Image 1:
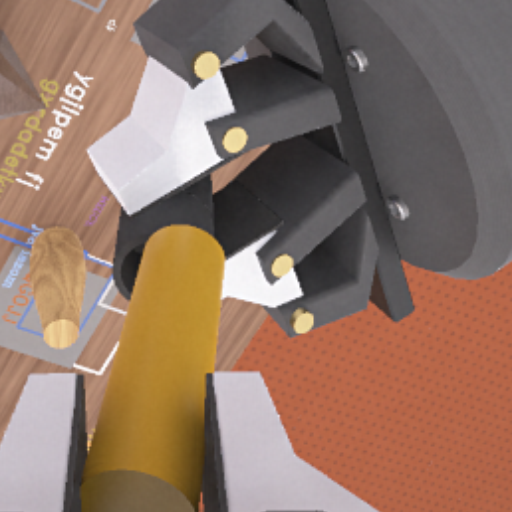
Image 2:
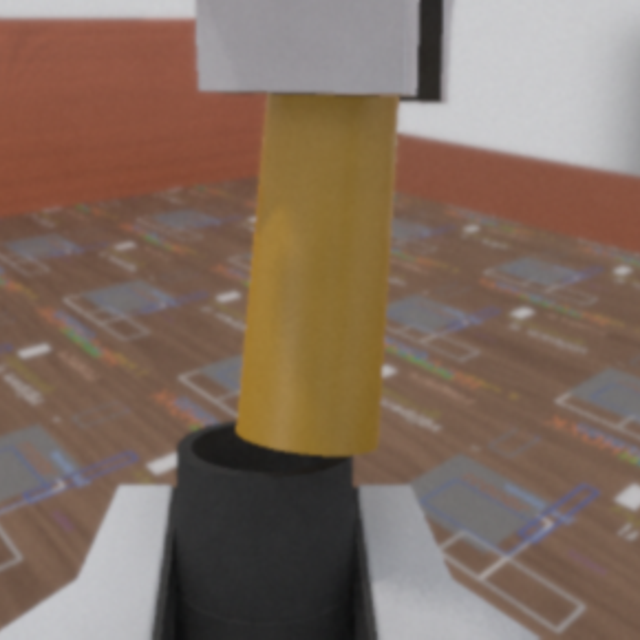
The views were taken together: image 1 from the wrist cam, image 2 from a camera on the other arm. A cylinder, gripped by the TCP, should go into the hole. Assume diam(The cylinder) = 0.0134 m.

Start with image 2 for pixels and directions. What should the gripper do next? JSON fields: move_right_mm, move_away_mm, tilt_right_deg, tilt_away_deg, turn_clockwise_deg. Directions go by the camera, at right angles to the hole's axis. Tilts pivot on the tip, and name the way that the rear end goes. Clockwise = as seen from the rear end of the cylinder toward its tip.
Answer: {"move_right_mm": -4.1, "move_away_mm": 5.0, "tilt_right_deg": -5, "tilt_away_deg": -5, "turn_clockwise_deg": 0}
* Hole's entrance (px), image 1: [163, 274]
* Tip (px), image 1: [184, 259]
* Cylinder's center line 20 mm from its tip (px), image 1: [166, 353]
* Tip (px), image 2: [306, 436]
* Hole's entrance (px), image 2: [264, 445]
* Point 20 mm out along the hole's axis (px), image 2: [264, 243]
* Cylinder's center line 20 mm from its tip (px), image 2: [323, 222]
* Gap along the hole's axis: 2.4 mm
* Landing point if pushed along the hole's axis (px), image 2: [307, 462]
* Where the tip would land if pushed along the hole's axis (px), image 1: [184, 249]
